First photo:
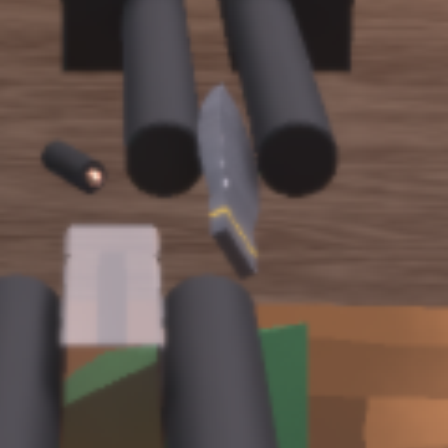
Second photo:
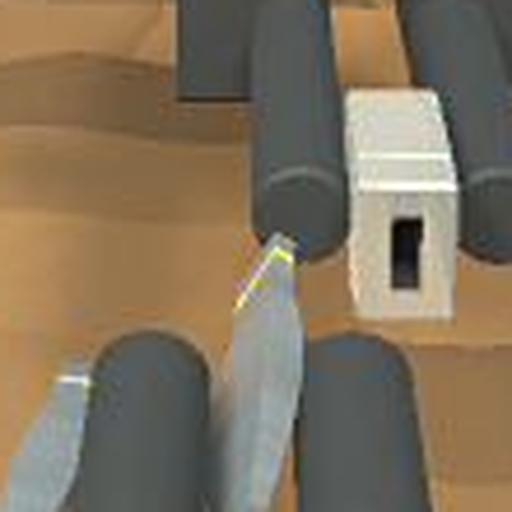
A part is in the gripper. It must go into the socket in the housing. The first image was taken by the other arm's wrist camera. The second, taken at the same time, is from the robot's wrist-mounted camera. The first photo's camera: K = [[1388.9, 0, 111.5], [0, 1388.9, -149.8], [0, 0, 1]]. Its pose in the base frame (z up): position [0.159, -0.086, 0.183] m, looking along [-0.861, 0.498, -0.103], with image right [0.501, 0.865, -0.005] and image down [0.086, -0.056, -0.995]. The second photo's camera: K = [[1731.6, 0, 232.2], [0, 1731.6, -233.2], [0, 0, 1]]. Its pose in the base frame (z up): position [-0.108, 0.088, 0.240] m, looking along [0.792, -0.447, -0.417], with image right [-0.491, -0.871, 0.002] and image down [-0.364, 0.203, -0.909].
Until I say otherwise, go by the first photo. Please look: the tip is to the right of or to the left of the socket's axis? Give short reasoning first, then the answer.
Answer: Tip at x=233, y=254, socket at x=111, y=284
Gap along the axis ≈ 4.5 mm
Pushed straight in, it lands at x=236, y=274
Its miss has a component of 125.4 px to the right
Scale that way ≈ 8.05 px/mm
Offset = 125.4 / 8.05 = 15.6 mm
So: Right
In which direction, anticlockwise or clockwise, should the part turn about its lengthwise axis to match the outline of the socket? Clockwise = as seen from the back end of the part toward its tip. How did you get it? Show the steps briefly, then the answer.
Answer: Across its tip, its midline runs from x=226, y=258 to x=241, y=250
Matched to the socket, that would run from x=224, y=254 to x=242, y=254
So it's rolled about 31° clockwise
So: Anticlockwise
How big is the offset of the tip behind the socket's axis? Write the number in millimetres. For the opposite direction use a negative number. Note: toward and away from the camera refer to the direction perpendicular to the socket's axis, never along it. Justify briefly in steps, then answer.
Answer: The first photo: tip at x=233, y=254, socket at x=111, y=284
The second photo: tip at x=266, y=263, socket at x=406, y=254
Let g be the gap along the axis, d the offset away from the first photo's camera, and s the offset to the right in the first photo
s ≈ 15.6 mm
In the first photo it looks 3.7 mm out along the axis: 0.55 g - 0.83 d + 0.07 s = 3.7
In the second photo it looks -1.1 mm out along the axis: 0.51 g + 0.83 d - 0.21 s = -1.1
Solving: g = 4.5 mm, d = -0.2 mm
So: -0.2
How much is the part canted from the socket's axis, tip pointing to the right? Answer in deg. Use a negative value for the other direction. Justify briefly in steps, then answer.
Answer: Tip at x=233, y=254
30 mm back along its center line: x=228, y=139
If it were straight, that would be at x=216, y=142
The difference has a component of 11.4 px to the right
At about 6.77 px/mm, that's 11.4 / 6.77 = 1.7 mm
Its back end leans asin(1.7 / 30) = 3° that way, so its tip points to the left
So: -3
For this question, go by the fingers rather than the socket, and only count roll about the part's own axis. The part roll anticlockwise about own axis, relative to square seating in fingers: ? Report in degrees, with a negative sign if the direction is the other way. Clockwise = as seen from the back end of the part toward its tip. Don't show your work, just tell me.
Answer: -31
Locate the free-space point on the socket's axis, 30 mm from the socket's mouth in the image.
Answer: x=111, y=166
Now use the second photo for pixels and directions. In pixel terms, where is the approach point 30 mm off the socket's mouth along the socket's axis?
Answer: x=433, y=422
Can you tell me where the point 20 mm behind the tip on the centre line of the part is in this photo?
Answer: x=256, y=370
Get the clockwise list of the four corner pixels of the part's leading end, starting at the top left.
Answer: x=276, y=230, x=294, y=240, x=256, y=296, x=238, y=286
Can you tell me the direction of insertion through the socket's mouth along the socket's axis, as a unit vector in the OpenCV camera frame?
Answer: [0.01, -0.25, 0.97]
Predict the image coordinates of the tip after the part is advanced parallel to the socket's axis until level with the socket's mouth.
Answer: x=266, y=241
